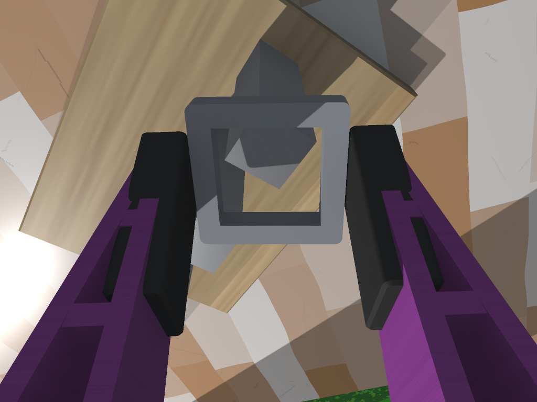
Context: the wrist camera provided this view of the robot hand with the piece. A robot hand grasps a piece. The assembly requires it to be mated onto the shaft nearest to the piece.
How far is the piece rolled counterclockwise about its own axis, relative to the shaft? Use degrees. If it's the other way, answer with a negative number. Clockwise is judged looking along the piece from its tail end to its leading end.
34
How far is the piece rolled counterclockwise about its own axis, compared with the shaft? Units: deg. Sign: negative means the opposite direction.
34
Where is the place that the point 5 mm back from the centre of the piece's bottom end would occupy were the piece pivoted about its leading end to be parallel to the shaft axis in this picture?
[270, 182]
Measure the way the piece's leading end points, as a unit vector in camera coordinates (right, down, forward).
[0.04, -0.47, 0.88]
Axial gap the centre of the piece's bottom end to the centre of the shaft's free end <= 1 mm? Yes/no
No
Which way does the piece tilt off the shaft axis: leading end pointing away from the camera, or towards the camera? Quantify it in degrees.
8 deg away
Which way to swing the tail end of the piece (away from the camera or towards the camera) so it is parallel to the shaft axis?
Away
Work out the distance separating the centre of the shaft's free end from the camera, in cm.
8.4 cm
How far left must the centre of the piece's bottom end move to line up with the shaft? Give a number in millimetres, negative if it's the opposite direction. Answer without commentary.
-0.1
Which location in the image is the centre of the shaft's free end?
[270, 151]
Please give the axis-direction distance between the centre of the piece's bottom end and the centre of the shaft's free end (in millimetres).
6.5
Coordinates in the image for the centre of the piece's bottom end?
[270, 167]
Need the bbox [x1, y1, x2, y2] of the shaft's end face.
[224, 107, 316, 189]
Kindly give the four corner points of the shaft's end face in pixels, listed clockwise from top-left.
[259, 107], [316, 141], [279, 189], [224, 160]
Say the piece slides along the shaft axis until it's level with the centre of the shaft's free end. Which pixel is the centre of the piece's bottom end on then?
[269, 151]
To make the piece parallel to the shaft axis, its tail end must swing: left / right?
Right
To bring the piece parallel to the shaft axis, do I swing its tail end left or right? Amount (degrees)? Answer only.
3 deg right
